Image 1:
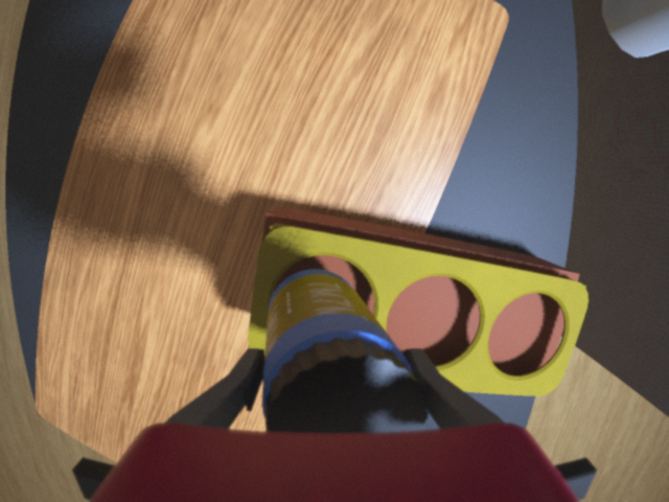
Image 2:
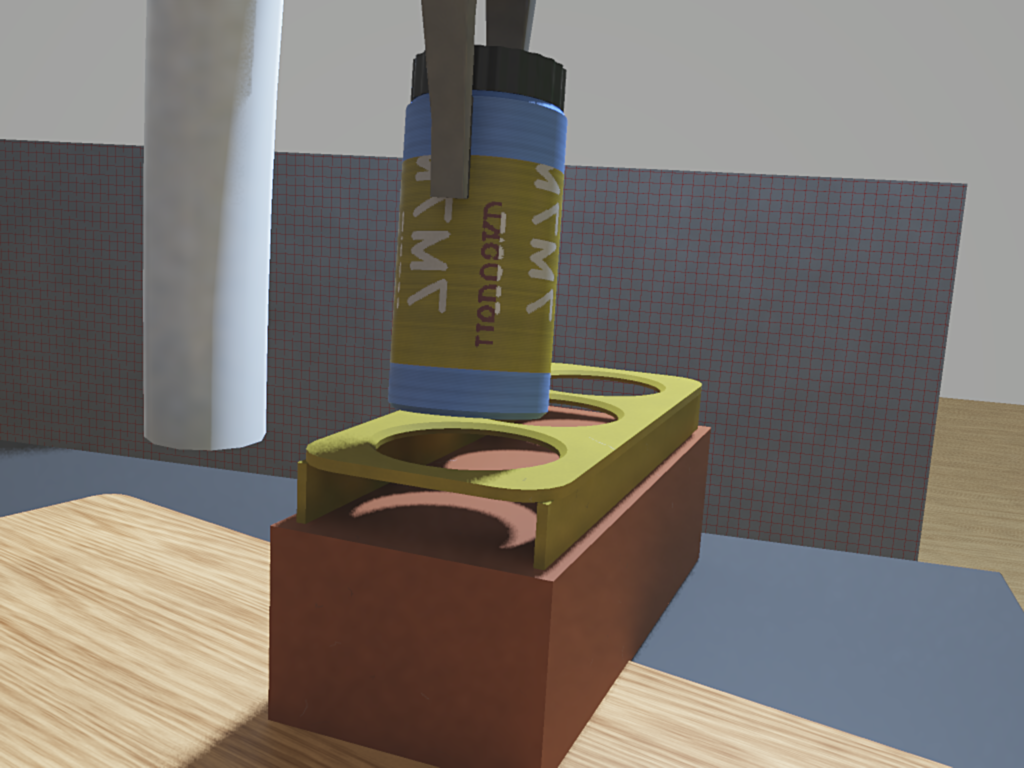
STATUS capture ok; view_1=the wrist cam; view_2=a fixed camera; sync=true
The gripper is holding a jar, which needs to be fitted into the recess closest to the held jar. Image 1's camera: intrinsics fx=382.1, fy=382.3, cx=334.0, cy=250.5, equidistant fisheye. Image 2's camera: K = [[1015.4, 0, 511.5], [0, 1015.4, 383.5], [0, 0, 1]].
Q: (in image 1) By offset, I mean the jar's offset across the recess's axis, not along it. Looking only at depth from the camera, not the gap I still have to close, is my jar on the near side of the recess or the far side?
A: It's on the far side.
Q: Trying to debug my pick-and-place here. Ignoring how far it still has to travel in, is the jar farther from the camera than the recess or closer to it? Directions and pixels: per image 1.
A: Farther
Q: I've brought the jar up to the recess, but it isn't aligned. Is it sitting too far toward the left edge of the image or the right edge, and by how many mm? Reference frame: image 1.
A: The left edge, 4 mm
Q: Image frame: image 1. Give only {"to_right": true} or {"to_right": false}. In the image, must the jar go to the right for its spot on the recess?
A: {"to_right": true}
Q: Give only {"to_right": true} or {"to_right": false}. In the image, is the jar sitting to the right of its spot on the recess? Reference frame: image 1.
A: {"to_right": false}
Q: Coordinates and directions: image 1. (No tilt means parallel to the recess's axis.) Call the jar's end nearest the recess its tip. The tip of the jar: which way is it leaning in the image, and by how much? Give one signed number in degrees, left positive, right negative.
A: 8°
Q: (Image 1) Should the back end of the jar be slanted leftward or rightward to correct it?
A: It should be slanted leftward.
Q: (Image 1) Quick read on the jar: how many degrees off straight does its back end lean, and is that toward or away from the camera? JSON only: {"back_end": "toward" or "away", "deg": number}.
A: {"back_end": "toward", "deg": 2}
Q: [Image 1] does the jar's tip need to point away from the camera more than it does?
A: no
